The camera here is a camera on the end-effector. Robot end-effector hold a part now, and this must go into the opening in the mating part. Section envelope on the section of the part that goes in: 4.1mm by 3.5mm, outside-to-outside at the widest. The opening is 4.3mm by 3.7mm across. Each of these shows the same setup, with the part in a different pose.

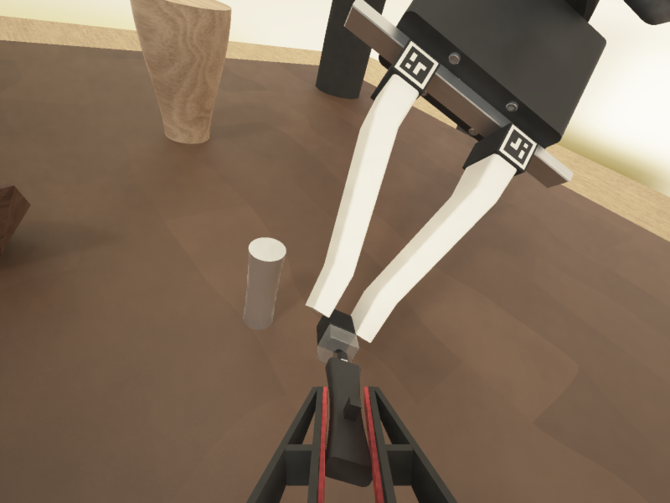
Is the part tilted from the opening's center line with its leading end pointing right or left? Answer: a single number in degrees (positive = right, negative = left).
3.0
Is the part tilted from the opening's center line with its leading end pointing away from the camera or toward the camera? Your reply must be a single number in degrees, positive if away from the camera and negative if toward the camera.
3.6
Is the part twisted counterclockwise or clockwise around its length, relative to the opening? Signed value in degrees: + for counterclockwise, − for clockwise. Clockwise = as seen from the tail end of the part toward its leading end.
6.0
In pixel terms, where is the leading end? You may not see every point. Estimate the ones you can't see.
(342, 356)
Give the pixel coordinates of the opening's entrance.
(338, 354)
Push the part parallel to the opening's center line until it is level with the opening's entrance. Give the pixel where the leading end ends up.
(341, 352)

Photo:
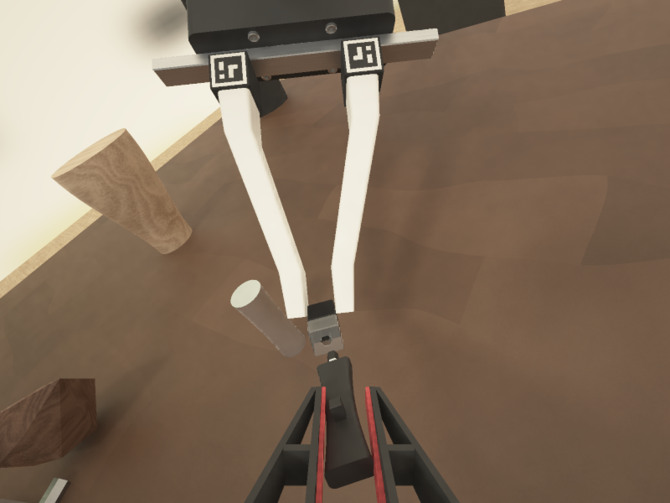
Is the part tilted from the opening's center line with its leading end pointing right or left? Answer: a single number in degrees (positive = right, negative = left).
0.0
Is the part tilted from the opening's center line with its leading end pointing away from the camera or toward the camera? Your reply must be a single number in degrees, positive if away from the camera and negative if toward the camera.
0.0
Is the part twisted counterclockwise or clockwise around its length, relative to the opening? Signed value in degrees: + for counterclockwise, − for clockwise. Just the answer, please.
4.4
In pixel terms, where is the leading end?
(332, 355)
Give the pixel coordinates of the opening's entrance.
(326, 341)
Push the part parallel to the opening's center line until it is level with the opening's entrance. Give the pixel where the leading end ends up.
(330, 341)
